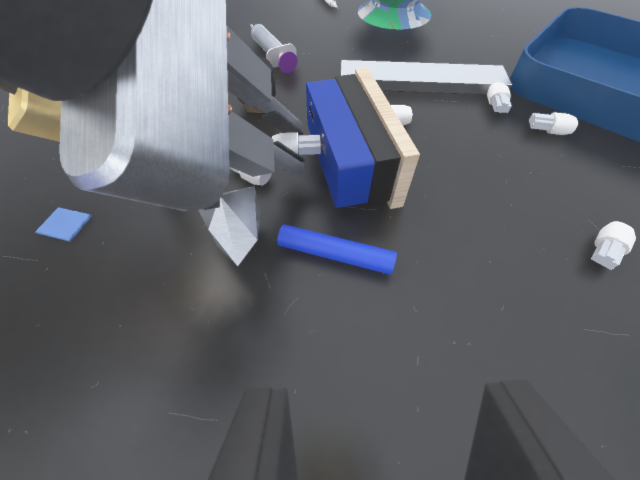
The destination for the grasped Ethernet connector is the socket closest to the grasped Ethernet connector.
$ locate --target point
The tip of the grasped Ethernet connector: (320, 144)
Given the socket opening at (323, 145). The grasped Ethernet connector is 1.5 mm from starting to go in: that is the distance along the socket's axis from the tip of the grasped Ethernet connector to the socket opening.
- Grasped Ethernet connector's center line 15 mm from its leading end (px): (298, 145)
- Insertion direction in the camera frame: [0.97, -0.19, 0.13]
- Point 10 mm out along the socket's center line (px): (308, 147)
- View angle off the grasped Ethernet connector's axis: 87°
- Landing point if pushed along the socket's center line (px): (322, 144)
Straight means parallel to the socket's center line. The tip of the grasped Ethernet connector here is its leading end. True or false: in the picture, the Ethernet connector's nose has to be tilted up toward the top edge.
True
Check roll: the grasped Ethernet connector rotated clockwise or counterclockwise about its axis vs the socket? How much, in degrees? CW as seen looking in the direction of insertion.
2° clockwise
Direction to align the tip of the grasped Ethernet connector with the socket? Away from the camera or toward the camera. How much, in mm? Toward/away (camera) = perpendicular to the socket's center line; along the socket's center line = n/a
Unclear from this view: probably between 12 mm toward and 4 mm away. I'd look again from closer, or from another side.
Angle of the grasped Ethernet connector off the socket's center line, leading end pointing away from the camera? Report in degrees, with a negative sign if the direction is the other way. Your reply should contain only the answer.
-7
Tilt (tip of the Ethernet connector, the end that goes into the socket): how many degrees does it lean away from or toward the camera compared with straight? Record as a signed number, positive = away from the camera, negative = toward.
-7°
